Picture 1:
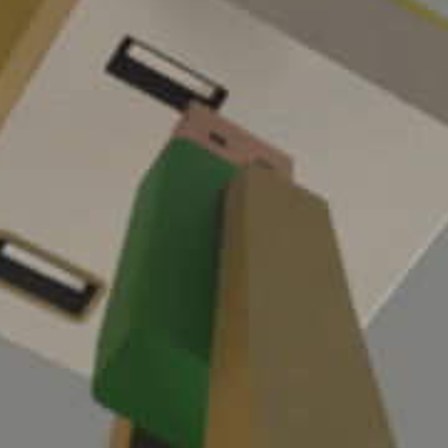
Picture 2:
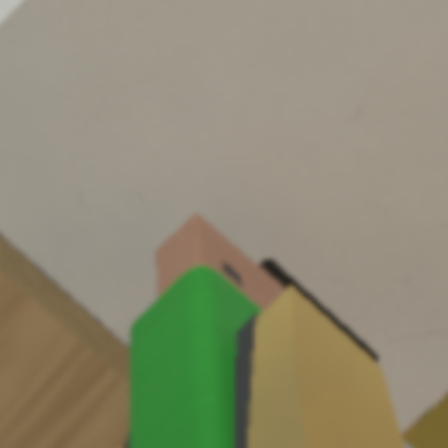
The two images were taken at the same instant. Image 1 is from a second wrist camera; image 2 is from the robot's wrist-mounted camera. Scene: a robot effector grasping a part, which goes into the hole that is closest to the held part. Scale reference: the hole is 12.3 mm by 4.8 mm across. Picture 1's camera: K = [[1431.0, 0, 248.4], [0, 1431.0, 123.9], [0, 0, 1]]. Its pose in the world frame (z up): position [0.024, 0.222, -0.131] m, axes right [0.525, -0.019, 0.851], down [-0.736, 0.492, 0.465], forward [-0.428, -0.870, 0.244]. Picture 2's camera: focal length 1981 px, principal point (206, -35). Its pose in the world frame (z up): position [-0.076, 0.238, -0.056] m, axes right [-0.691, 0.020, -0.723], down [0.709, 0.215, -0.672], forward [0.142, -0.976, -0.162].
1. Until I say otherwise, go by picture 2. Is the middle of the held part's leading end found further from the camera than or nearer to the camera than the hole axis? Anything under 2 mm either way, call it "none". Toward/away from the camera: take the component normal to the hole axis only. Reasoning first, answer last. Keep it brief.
Picture 2: tip at (233, 280), hole at (303, 327)
Picture 1: tip at (232, 145), hole at (167, 81)
Let g be the gap along the axis, d the offset away from picture 2's camera, and s the offset to the right in picture 2
s ≈ -5.3 mm
In picture 2 it looks -3.7 mm out along the axis: 0.43 g + 0.9 d + 0.04 s = -3.7
In picture 1 it looks 5.7 mm out along the axis: 0.42 g - 0.85 d + 0.31 s = 5.7
Solving: g = 4.9 mm, d = -6.2 mm
Answer: nearer

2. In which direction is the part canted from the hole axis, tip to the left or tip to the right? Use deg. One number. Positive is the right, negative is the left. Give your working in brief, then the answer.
Tip at (233, 280)
10 mm back along its center line: (239, 345)
If it were straight, that would be at (232, 339)
The difference has a component of 7.2 px to the right
At about 14.38 px/mm, that's 7.2 / 14.38 = 0.5 mm
Its tail end leans asin(0.5 / 10) = 3° that way, so its tip points to the left
Answer: -3

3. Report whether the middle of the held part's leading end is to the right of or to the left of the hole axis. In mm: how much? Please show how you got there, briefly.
Tip at (233, 280), hole at (303, 327)
Gap along the axis ≈ 5.0 mm
Pushed straight in, it lands at (233, 254)
Its miss has a component of 68.5 px to the left
Scale that way ≈ 12.96 px/mm
Offset = 68.5 / 12.96 = 5.3 mm
Answer: left, 5.3 mm

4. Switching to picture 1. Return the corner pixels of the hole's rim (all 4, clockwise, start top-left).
(125, 33), (231, 91), (207, 127), (102, 70)

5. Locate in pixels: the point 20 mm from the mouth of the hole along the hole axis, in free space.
(157, 176)

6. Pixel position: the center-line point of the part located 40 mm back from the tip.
(200, 376)

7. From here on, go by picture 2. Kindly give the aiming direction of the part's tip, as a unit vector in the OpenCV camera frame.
[-0.03, -0.30, 0.95]

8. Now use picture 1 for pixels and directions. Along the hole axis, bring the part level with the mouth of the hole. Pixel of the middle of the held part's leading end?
(232, 123)

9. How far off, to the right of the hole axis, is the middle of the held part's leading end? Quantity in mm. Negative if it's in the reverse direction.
6.9

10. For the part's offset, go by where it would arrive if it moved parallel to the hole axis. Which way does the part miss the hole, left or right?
right
